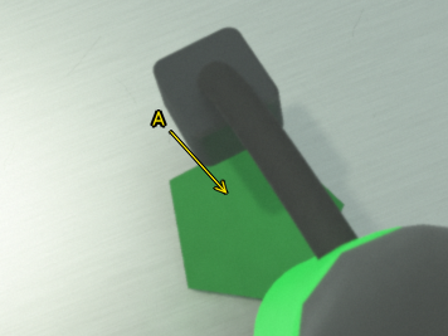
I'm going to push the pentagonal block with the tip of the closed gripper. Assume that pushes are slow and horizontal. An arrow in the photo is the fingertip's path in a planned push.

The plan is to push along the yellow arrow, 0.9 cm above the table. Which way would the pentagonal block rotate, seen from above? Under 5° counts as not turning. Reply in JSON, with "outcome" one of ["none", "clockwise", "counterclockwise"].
{"outcome": "none"}
